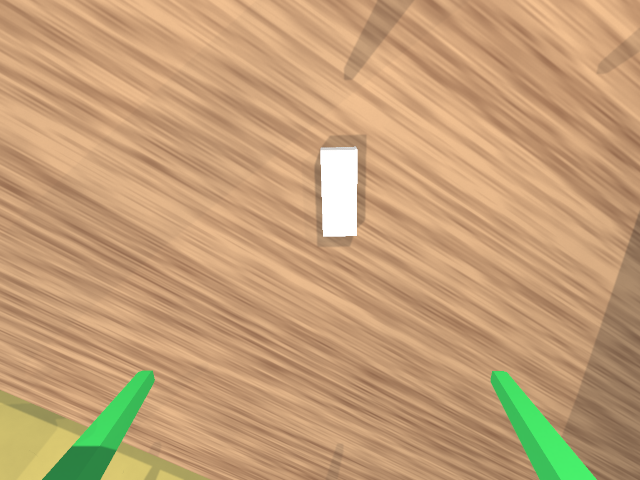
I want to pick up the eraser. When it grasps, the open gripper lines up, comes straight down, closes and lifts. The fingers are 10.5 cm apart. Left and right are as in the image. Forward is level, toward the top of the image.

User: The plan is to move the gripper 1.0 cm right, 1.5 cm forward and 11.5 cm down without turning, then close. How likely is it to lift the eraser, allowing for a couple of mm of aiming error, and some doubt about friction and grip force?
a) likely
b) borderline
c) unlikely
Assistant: c

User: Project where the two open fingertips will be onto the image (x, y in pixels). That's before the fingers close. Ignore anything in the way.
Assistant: (252, 214) and (433, 211)

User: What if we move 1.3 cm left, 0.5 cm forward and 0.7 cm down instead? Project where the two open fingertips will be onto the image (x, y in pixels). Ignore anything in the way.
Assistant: (121, 345) and (443, 345)

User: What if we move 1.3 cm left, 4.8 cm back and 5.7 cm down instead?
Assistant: (194, 368) and (402, 368)

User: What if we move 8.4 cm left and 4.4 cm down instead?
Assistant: (6, 298) and (248, 296)

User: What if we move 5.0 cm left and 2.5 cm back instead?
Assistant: (21, 429) and (325, 431)

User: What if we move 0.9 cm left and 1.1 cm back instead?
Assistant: (131, 401) and (455, 402)

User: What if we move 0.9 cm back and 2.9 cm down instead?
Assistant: (188, 340) and (456, 340)

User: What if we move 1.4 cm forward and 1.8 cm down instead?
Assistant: (170, 305) and (476, 304)
